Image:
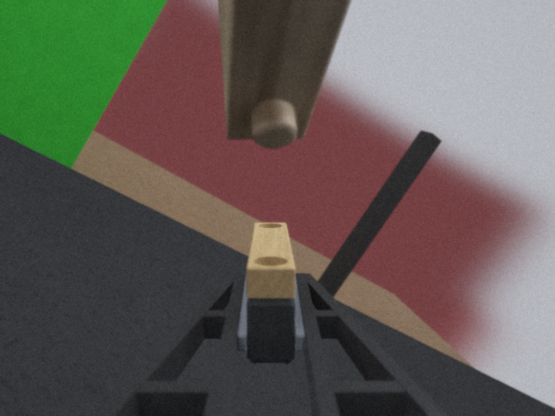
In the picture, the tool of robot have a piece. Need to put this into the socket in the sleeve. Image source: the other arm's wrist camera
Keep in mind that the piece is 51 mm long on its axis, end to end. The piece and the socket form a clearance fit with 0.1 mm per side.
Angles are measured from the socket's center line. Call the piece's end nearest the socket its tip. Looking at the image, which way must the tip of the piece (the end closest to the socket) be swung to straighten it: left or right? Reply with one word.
left

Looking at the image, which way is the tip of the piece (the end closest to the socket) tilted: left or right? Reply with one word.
right

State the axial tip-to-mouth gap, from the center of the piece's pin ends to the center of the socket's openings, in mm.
40 mm

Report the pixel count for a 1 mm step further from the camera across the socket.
0.8

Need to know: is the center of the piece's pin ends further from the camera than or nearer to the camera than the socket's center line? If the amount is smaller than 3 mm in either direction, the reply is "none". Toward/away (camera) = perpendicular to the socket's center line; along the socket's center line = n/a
Nearer

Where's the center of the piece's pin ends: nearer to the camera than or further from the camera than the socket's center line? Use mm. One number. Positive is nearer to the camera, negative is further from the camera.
61

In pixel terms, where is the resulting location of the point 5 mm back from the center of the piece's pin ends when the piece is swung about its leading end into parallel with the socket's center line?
(297, 8)

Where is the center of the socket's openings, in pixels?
(270, 240)

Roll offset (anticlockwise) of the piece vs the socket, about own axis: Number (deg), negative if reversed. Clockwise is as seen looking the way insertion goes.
8.3

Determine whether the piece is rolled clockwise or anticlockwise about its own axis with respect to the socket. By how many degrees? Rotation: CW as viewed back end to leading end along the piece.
Anticlockwise, 8.3°

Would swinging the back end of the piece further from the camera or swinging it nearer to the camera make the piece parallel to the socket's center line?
Nearer

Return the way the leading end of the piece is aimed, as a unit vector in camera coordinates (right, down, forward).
[0.10, 0.92, -0.39]

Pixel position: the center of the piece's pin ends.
(296, 49)

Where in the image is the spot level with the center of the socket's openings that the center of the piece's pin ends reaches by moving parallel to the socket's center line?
(294, 336)

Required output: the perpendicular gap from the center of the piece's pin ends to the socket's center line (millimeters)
61 mm
